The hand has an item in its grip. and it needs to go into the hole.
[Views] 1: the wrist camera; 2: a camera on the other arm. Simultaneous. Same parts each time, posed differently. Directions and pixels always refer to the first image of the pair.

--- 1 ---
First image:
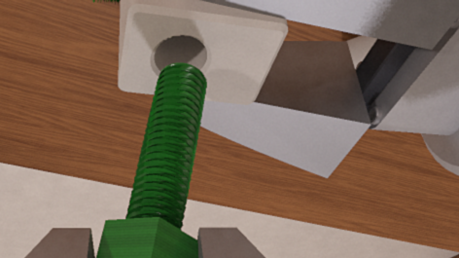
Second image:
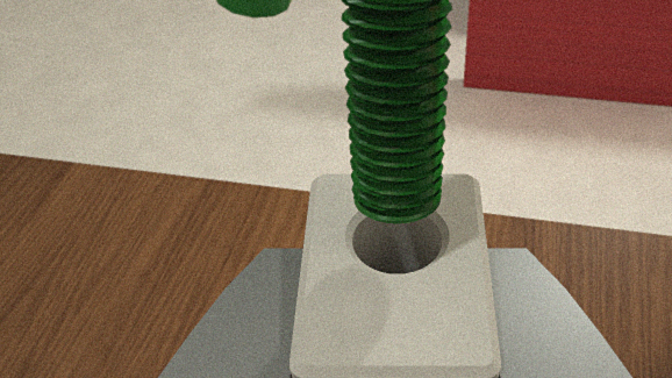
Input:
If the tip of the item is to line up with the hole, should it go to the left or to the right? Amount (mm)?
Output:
Left, 0.2 mm
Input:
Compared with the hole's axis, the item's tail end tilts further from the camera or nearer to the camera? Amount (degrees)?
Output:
Nearer, 2 degrees
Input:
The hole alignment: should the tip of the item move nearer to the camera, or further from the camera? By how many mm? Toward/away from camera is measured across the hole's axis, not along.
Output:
Nearer, 0.1 mm
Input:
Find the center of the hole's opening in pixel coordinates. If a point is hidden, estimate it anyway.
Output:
(180, 60)
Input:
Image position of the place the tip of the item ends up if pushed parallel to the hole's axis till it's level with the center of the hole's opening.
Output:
(181, 60)
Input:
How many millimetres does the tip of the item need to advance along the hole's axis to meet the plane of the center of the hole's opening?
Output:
6.8 mm

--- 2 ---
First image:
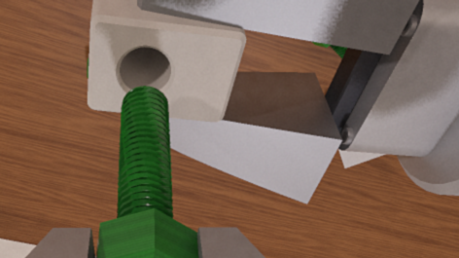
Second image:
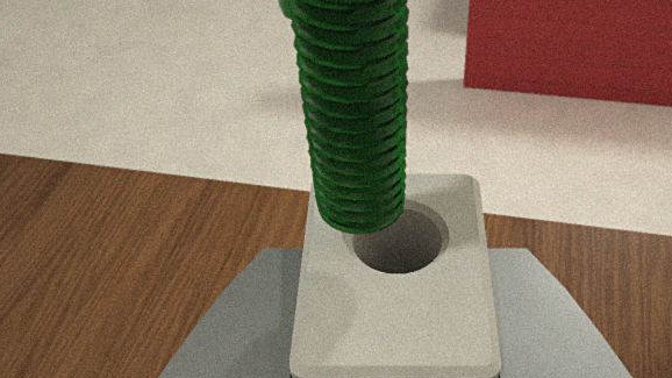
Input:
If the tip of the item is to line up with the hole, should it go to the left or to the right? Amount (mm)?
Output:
Right, 0.2 mm
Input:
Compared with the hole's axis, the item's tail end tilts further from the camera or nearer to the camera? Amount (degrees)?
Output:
0 degrees
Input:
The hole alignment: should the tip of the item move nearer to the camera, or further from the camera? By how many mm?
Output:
Nearer, 4.8 mm
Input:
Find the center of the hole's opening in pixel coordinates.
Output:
(145, 73)
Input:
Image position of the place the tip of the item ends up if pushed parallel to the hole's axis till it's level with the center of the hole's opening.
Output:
(144, 90)
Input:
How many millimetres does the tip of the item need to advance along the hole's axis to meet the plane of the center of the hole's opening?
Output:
6.2 mm
